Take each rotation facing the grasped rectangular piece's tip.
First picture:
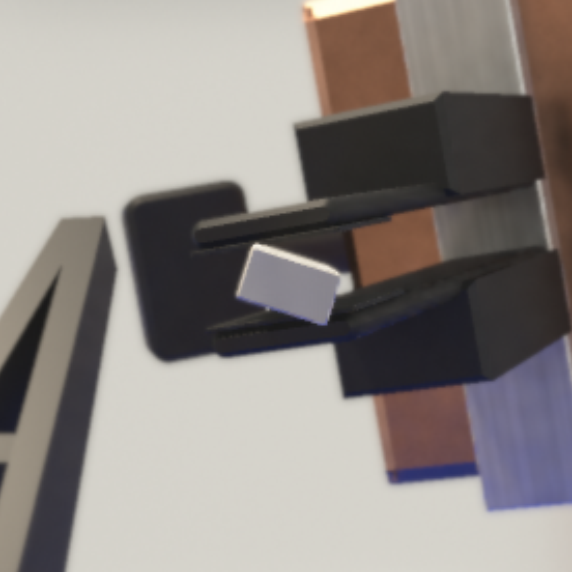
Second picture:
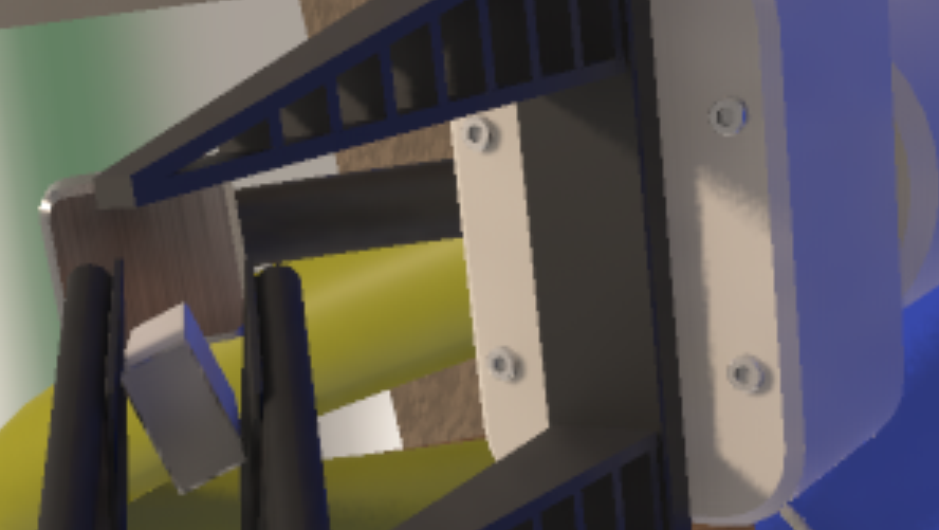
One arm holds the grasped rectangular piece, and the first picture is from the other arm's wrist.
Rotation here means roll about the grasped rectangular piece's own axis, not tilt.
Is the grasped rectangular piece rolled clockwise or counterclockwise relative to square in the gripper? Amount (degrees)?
28 degrees clockwise
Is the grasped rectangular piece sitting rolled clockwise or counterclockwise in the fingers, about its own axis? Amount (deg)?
28 degrees clockwise
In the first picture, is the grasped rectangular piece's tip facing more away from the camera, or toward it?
toward
